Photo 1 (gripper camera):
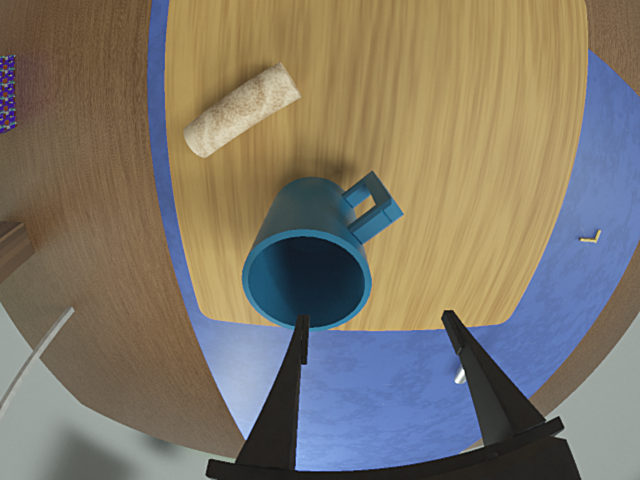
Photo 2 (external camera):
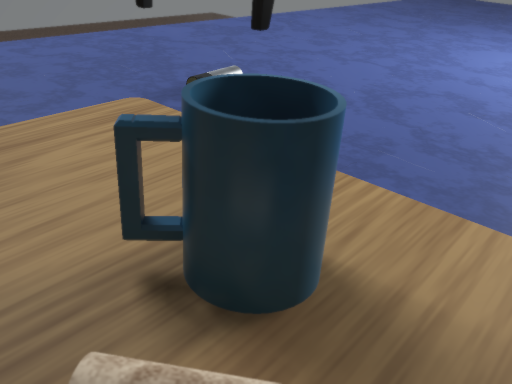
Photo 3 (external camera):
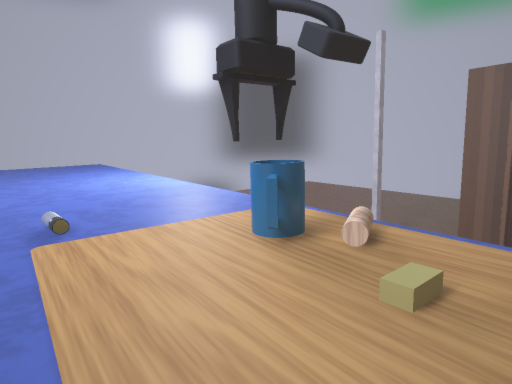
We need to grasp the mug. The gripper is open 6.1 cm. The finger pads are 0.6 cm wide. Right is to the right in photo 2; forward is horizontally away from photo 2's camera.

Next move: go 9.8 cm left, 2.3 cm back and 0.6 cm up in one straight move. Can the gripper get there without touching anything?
Yes.
